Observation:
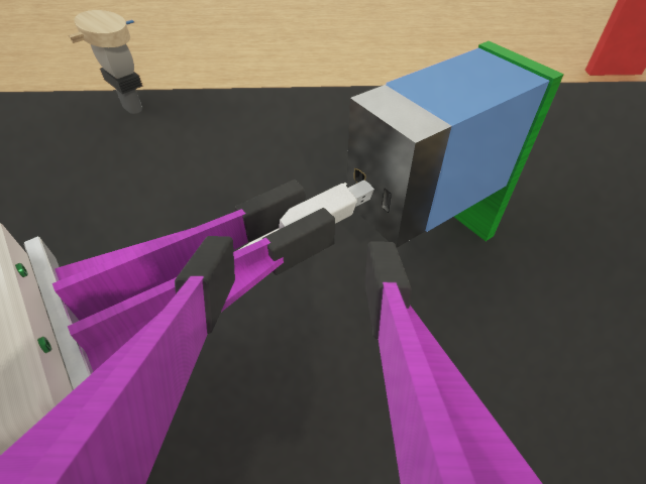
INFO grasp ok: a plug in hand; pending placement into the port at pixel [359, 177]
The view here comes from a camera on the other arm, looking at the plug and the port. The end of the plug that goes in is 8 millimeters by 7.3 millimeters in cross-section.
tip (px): [367, 188]
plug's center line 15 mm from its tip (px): [342, 201]
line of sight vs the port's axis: 60°
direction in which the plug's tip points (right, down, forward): [0.81, -0.44, 0.38]
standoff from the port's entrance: 7.3 mm
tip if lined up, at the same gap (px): [348, 183]
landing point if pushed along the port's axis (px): [379, 183]
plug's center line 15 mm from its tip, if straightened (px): [342, 201]

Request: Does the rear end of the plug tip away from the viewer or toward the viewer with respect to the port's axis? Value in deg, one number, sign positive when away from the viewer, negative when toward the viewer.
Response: 0

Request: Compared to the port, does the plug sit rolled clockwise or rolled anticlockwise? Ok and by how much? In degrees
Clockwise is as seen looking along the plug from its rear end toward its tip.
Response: Can't tell exactly from this view: somewhere between 19° clockwise and 9° anticlockwise. I'd look again from closer, or from another side.

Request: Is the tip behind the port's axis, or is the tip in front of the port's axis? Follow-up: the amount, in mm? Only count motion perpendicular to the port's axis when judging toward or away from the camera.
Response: 15.1 mm in front
